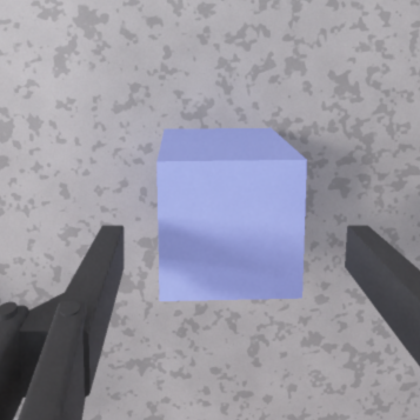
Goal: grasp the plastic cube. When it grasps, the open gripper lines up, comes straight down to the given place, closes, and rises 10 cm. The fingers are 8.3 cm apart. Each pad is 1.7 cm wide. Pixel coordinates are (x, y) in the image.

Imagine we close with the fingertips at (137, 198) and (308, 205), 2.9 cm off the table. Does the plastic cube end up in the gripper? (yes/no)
yes
